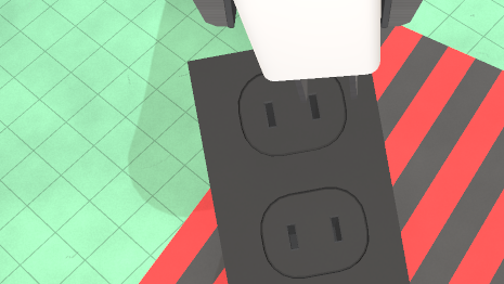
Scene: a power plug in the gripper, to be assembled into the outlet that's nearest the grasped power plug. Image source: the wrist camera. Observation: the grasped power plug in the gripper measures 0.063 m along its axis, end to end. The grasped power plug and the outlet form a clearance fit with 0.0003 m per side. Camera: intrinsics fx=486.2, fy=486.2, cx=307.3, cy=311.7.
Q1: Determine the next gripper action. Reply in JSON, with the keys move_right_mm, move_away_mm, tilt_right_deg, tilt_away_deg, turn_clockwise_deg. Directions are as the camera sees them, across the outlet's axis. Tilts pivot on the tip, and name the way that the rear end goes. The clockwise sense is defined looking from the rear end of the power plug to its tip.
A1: {"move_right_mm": -9.8, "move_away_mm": 0.7, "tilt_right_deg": 8, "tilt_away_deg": -6, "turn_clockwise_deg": -10}
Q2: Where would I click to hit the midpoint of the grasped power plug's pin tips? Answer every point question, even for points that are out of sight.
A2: [329, 89]
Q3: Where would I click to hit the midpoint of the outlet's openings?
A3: [292, 110]
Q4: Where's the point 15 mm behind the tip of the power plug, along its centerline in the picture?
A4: [322, 53]
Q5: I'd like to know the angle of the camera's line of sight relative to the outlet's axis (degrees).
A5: 22°
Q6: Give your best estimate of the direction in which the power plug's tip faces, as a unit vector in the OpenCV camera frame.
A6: [0.14, 0.09, 0.99]
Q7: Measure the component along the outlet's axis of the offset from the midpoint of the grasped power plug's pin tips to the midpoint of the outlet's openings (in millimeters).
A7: 14.9 mm
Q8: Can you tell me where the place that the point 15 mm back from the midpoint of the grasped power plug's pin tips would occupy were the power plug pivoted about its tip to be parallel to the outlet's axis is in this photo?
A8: [332, 59]
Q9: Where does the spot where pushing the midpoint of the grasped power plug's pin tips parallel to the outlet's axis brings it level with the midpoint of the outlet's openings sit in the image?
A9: [326, 113]
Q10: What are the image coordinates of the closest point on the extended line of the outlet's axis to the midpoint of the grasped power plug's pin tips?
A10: [290, 86]
